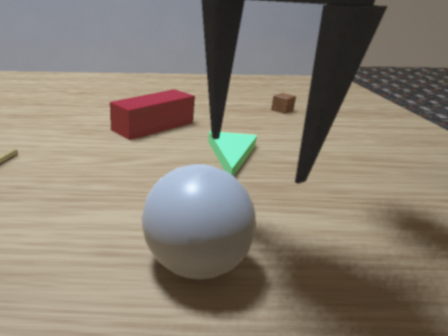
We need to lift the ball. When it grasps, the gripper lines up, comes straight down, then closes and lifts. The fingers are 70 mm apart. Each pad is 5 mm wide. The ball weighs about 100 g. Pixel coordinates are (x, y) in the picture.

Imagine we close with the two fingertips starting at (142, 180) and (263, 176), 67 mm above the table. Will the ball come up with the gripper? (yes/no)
no
